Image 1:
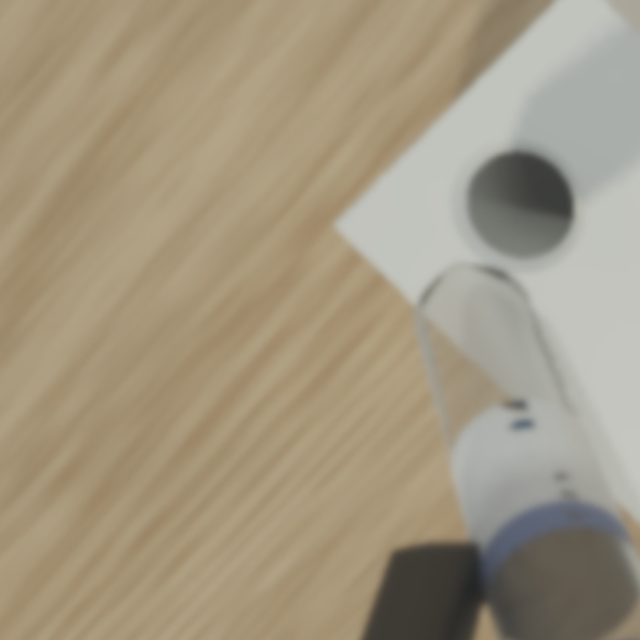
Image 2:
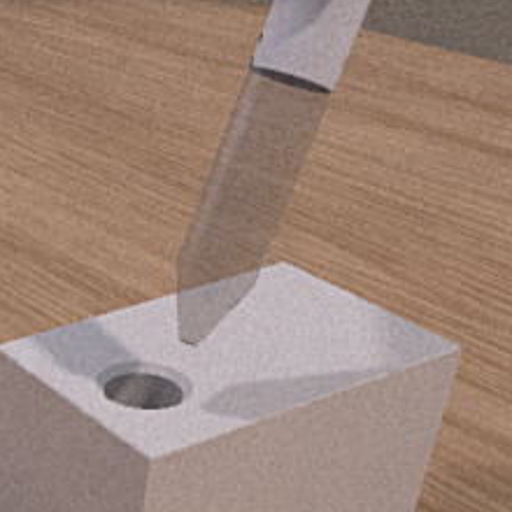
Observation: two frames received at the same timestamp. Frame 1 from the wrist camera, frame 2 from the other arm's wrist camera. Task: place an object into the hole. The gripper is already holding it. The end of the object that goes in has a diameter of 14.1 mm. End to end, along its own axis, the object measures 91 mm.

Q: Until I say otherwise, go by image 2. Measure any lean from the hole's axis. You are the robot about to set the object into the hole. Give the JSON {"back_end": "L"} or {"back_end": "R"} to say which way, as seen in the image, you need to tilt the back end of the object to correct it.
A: {"back_end": "L"}
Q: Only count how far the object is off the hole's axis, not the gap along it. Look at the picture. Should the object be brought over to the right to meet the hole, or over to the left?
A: left
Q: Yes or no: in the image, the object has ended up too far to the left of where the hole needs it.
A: No
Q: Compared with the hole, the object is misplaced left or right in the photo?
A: Right
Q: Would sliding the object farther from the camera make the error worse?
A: No
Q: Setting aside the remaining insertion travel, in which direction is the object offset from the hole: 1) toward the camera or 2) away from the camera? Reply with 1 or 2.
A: 1
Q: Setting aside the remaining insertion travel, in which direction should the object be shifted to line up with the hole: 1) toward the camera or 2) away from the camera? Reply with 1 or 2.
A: 2
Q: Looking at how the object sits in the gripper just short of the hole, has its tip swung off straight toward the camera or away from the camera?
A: Its tip has swung 21° toward the camera.
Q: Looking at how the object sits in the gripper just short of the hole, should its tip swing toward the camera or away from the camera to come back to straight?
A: Its tip should swing 21° away from the camera.
